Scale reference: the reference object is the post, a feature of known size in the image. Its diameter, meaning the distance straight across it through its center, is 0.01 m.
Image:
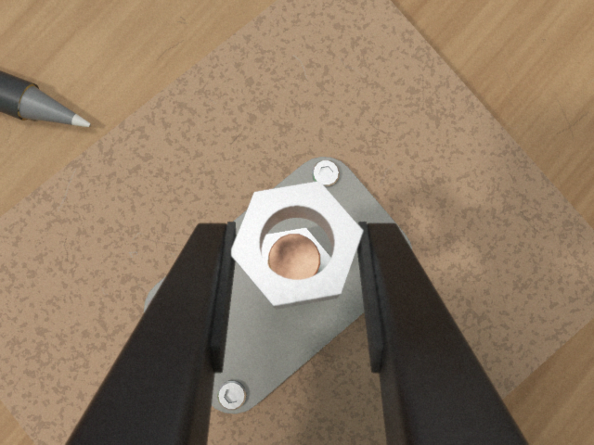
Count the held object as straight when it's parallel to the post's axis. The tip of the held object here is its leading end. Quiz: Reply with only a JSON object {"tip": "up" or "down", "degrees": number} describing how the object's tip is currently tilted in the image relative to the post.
{"tip": "down", "degrees": 5}

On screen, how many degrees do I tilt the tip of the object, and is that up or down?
5°, up
